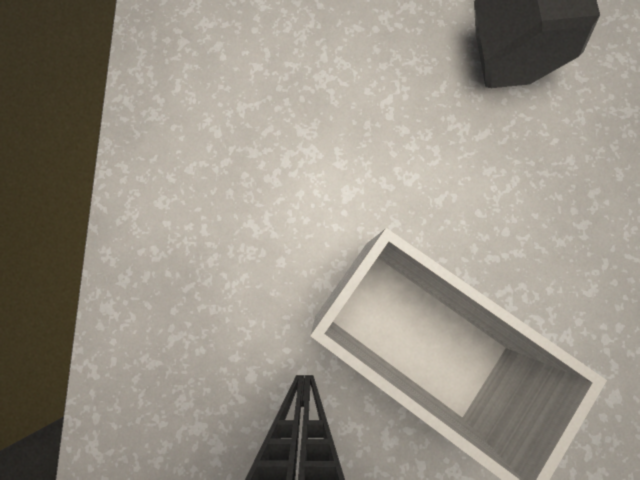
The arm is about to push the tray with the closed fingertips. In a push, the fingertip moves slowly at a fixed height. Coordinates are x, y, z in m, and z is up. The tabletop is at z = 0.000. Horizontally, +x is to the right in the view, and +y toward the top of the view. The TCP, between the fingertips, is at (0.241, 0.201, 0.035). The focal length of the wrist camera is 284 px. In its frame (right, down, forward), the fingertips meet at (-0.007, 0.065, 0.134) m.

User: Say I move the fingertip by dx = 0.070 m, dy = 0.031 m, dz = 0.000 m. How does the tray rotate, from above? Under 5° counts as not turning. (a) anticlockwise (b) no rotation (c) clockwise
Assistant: c

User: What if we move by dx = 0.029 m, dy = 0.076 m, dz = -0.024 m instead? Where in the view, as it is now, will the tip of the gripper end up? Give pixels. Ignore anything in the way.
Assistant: (357, 228)

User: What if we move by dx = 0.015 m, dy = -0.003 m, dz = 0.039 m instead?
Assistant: (341, 428)

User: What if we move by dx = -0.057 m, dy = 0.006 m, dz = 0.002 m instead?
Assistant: (185, 365)

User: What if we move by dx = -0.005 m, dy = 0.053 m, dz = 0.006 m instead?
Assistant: (294, 264)
